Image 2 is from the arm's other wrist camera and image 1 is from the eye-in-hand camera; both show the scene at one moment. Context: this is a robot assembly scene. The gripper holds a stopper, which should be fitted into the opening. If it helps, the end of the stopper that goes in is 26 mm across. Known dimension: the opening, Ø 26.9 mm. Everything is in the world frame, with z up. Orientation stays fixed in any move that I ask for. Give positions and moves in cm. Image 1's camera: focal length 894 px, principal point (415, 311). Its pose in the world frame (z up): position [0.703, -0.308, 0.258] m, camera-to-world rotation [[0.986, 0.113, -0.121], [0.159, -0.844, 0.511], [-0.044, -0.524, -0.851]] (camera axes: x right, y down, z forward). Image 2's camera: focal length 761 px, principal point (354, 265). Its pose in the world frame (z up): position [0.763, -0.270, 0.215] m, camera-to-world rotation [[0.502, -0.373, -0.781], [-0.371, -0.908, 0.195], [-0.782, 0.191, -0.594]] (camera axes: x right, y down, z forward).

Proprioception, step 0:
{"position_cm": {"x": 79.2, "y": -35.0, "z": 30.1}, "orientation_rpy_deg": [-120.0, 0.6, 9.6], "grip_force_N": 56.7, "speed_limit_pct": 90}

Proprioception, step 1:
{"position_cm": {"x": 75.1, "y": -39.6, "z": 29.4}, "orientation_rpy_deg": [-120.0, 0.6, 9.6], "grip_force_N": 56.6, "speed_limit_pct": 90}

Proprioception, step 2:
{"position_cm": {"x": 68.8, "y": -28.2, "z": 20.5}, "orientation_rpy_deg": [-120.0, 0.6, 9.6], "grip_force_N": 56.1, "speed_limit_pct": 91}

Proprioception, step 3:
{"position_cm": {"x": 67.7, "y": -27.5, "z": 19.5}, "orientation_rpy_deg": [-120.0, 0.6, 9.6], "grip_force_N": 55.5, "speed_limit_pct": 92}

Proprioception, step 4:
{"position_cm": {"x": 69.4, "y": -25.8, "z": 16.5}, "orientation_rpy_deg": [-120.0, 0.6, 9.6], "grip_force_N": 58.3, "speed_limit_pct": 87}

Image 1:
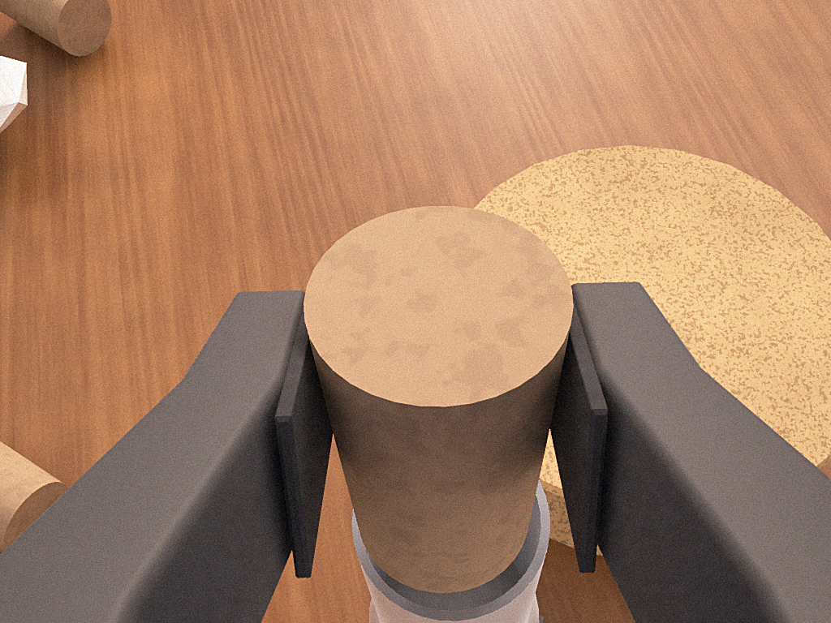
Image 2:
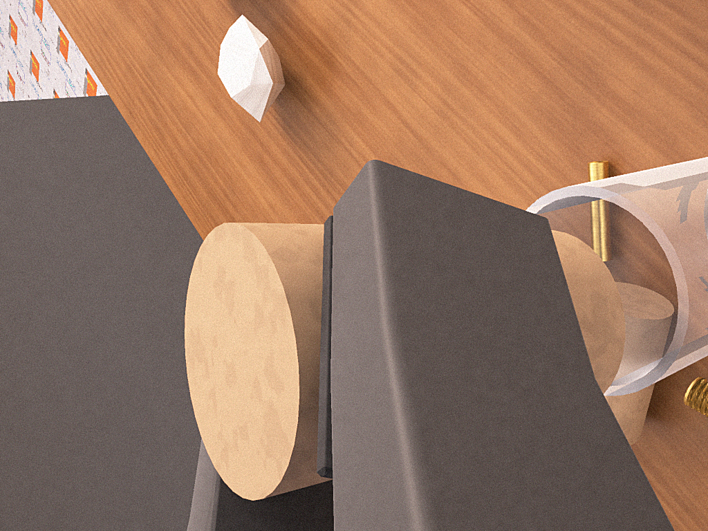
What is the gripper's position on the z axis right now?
16.5
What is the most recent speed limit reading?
87%
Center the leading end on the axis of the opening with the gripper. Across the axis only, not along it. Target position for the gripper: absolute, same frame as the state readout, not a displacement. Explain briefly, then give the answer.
Now at {"x": 69.4, "y": -25.8, "z": 16.5}
Move by {"x": 0.1, "y": 0.2, "z": 0.0}
x: 69.4 + 0.1 = 69.5
y: -25.8 + 0.2 = -25.6
z: 16.5 + 0.0 = 16.5
Answer: {"x": 69.5, "y": -25.6, "z": 16.5}
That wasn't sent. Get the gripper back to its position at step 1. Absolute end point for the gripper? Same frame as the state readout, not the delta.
{"x": 75.1, "y": -39.6, "z": 29.4}
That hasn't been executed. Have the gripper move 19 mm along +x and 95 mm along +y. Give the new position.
{"x": 71.3, "y": -16.3, "z": 16.5}
